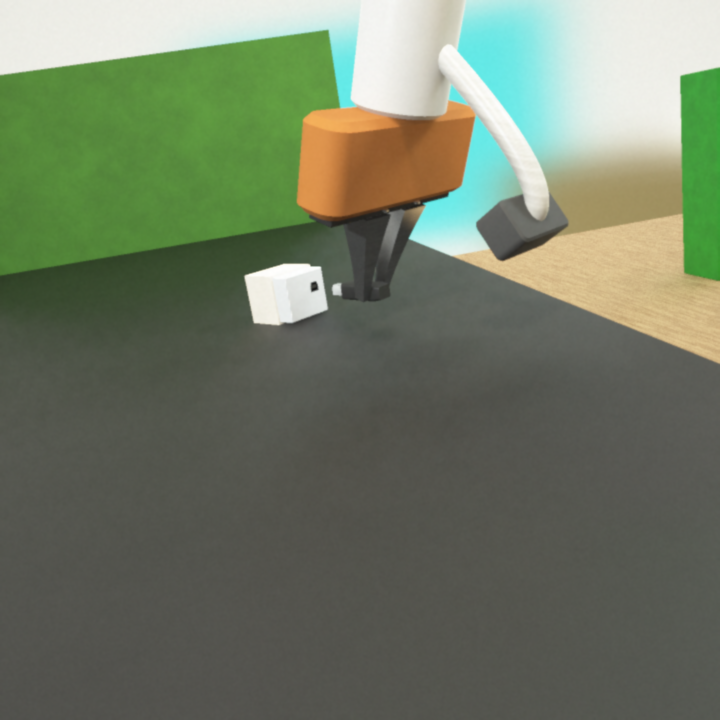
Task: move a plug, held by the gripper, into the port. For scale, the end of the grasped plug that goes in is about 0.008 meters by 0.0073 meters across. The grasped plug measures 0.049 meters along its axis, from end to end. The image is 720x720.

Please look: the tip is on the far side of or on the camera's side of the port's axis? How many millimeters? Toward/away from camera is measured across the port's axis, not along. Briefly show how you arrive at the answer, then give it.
Tip at (335, 288), port at (314, 286)
Gap along the axis ≈ 29.7 mm
Pushed straight in, it lands at (309, 288)
Its miss has a component of 4.4 px towards the camera
Scale that way ≈ 0.93 px/mm
Offset = 4.4 / 0.93 = 4.7 mm
Answer: camera's side, 4.7 mm
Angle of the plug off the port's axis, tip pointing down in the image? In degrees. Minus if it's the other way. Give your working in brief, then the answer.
Tip at (335, 288)
30 mm back along its center line: (365, 290)
If it were straight, that would be at (364, 289)
The difference has a component of 1.1 px down in the image
At about 1.36 px/mm, that's 1.1 / 1.36 = 0.8 mm
Its tail end leans asin(0.8 / 30) = 2° that way, so its tip points up in the image
Answer: -2
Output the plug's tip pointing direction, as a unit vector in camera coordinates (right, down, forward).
[-0.74, -0.11, 0.67]
